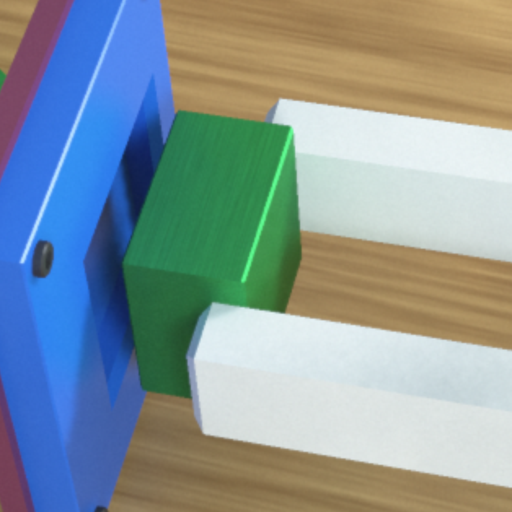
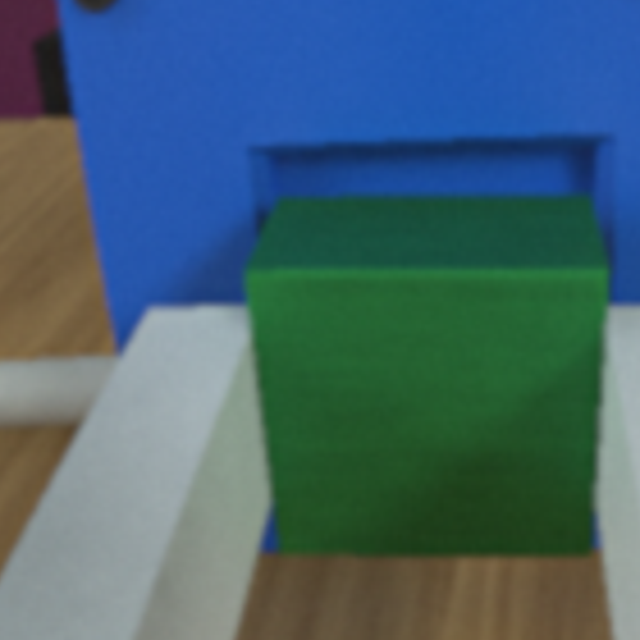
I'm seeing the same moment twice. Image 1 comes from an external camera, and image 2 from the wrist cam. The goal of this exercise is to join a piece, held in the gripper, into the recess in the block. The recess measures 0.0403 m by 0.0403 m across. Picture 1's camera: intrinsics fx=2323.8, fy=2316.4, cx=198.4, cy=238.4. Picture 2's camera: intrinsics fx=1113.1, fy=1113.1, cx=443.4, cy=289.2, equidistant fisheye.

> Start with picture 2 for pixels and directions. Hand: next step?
It's lined up and straight, so guide it straight in.
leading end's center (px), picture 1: [158, 250]
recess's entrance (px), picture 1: [132, 243]
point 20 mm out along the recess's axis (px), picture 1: [239, 259]
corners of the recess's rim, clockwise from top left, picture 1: [151, 87], [171, 228], [113, 396], [87, 259]
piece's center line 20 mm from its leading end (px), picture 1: [265, 267]
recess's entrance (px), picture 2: [438, 305]
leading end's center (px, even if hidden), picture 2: [437, 331]
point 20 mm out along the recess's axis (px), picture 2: [431, 387]
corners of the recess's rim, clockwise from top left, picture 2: [264, 161], [599, 150], [594, 435], [298, 440]
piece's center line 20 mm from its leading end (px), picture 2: [430, 419]
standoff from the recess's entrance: 4.7 mm
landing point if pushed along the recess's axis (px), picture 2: [439, 314]
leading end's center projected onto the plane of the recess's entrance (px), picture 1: [133, 246]
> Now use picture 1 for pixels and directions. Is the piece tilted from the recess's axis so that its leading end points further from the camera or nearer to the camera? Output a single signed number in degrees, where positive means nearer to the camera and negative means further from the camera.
0
